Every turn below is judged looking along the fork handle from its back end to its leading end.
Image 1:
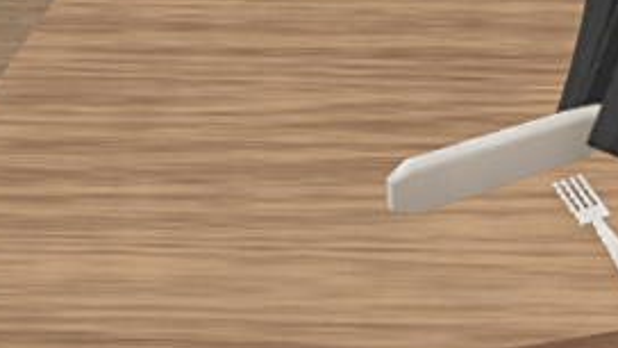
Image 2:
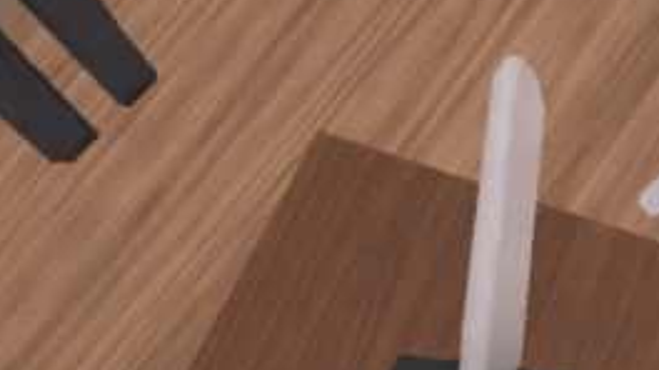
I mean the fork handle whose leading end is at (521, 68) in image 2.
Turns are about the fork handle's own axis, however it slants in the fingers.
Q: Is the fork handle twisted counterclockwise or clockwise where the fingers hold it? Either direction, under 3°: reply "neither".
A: Counterclockwise
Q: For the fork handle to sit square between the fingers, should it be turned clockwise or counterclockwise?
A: Clockwise
